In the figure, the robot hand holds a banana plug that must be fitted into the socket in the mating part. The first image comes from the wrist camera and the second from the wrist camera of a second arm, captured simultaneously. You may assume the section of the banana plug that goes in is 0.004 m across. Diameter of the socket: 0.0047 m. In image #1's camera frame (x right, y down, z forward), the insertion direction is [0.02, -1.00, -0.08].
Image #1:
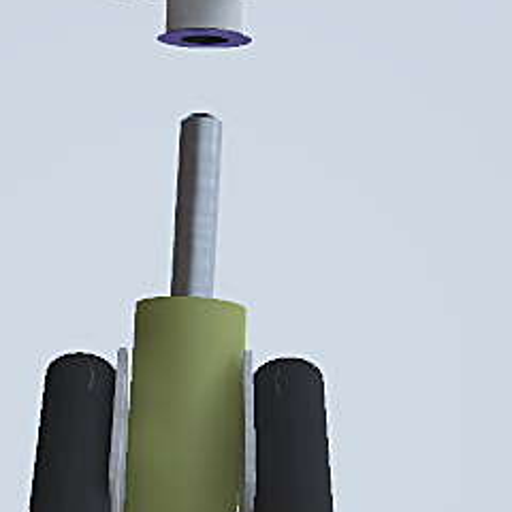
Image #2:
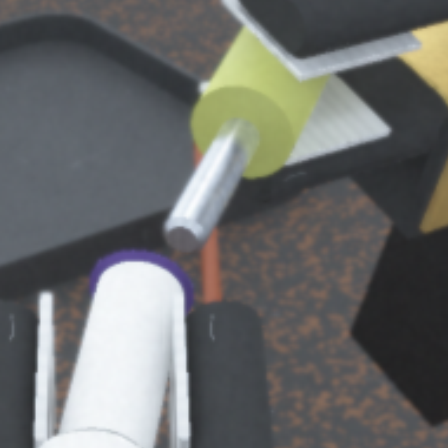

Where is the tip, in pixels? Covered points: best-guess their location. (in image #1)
x=202, y=117
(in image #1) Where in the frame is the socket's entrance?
x=204, y=39
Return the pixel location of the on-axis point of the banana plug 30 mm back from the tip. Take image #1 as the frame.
x=183, y=437
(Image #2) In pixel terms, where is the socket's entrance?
x=141, y=290
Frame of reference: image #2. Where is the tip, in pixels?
x=182, y=239
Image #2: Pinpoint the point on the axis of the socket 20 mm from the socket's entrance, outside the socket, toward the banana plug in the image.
x=175, y=146
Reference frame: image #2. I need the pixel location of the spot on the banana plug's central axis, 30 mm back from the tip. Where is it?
x=275, y=71
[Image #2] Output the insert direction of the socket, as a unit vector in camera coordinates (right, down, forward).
[-0.17, 0.70, -0.70]
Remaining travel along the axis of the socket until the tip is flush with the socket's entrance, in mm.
7.6 mm
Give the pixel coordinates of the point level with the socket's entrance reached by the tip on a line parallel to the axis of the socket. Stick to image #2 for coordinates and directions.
x=169, y=298
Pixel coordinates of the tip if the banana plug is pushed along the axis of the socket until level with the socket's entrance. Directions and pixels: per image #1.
x=203, y=34
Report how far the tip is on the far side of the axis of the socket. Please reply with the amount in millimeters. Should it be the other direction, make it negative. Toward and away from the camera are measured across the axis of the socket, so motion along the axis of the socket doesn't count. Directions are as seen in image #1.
-2.5
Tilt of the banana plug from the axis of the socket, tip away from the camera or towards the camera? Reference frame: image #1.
away
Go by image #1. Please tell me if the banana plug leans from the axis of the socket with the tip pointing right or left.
right
